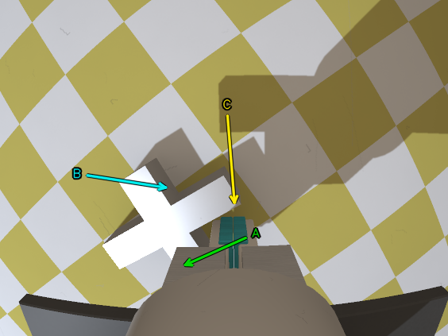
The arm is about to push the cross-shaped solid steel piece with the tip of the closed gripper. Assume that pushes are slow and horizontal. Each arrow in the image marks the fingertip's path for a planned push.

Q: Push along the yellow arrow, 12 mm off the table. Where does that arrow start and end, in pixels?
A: From (227, 115) to (234, 202)

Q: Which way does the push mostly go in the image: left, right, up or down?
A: down

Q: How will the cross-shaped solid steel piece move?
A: It slides, and turns clockwise by about 30° (seen from above).
